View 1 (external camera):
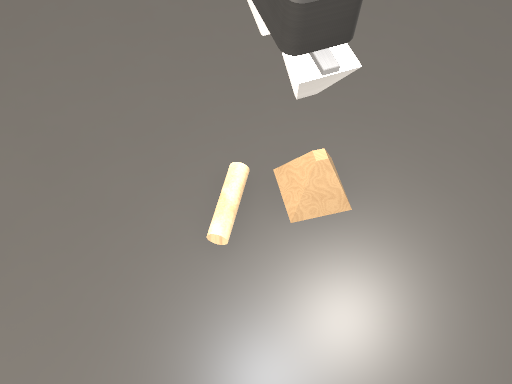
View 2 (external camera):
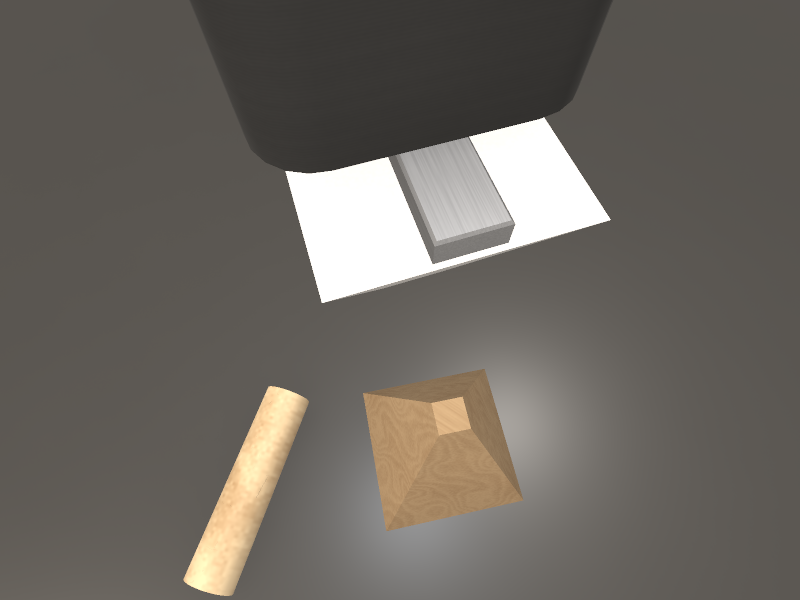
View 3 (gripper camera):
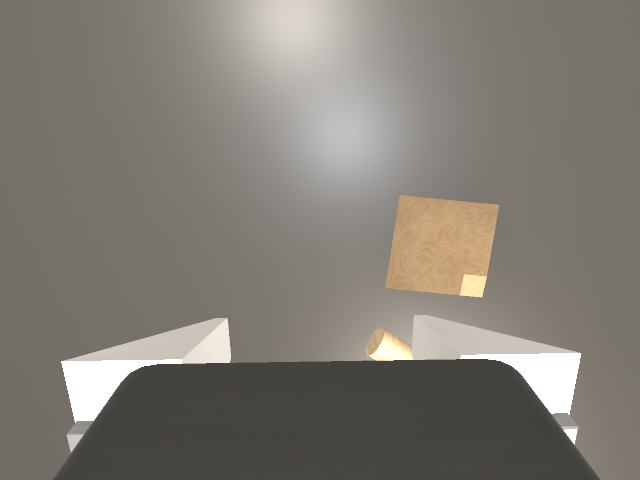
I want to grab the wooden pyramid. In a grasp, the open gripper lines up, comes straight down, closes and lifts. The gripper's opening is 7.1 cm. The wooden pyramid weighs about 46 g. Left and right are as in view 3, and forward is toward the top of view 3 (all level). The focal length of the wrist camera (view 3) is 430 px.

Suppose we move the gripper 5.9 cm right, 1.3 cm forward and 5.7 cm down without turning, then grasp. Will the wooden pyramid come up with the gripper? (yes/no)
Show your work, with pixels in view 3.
Open fingertips: (365, 255) and (506, 252)
Their height above the table: 3.7 cm
Way in: clear.
The fingers overlap it by 1.9 cm from their tips.
Width at the pads: 2.6 cm
Once gripped, the pads press on it about 25° from head-on.
Weight: about 46 g
Center of mass: (448, 257), 0.7 cm horizontally from the middle of where it's gripped
The pads can hold that.
Answer: yes

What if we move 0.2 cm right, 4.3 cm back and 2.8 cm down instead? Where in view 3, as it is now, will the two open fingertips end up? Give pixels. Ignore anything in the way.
(250, 385) and (398, 382)

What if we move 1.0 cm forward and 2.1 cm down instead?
(237, 292) and (403, 289)

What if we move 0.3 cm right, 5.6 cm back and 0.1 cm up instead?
(244, 454) and (411, 451)
